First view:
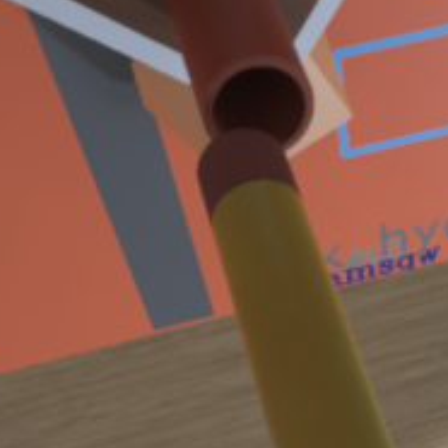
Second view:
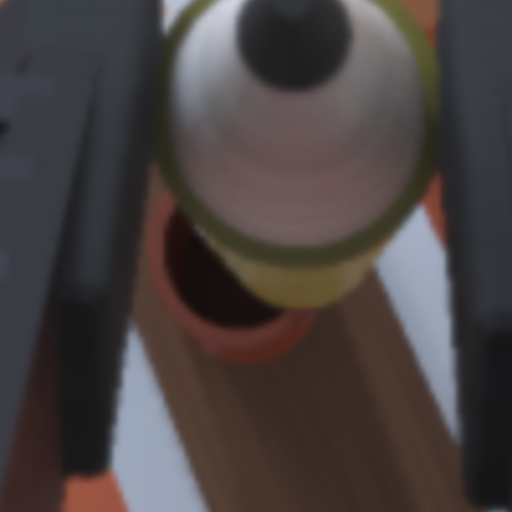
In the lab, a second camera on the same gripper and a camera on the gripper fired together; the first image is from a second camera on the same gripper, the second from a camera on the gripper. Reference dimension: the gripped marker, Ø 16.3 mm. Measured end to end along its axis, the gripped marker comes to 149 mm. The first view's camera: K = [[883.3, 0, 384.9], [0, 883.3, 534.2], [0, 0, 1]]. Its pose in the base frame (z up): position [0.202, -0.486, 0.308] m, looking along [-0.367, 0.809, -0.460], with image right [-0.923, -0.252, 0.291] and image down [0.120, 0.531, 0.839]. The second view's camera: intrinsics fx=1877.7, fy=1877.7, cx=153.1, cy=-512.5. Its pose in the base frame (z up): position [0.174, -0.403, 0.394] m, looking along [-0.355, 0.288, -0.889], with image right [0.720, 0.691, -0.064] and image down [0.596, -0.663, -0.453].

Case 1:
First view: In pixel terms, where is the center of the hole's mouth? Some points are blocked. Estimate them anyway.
(259, 111)
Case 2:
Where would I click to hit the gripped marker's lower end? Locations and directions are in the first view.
(242, 167)
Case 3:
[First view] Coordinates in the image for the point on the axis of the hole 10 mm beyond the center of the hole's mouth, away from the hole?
(272, 147)
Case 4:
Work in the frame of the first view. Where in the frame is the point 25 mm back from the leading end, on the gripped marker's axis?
(272, 262)
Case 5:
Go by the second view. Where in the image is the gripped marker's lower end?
(299, 229)
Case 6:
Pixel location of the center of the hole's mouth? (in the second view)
(237, 249)
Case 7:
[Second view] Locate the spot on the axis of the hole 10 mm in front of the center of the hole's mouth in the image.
(235, 240)
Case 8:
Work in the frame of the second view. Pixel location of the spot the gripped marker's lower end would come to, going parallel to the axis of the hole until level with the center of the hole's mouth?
(299, 237)
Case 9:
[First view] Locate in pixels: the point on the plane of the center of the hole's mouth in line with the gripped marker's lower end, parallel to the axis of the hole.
(232, 139)
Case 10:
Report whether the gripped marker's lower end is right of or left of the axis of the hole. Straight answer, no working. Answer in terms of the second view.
right
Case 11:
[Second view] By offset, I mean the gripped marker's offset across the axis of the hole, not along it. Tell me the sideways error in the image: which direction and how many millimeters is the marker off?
Right, 7 mm
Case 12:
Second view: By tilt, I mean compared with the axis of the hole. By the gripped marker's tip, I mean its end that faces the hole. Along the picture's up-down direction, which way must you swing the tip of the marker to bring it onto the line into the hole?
Downward
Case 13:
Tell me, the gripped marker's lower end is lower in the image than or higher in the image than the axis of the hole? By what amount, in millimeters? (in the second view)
1 mm higher
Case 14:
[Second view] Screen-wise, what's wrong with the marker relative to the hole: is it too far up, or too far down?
It's too far up on the screen.
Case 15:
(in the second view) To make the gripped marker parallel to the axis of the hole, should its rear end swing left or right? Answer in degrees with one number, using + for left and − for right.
-0.5
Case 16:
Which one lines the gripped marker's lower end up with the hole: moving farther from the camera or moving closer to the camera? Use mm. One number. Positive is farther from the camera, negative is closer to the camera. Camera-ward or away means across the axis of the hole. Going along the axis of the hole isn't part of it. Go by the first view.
-3
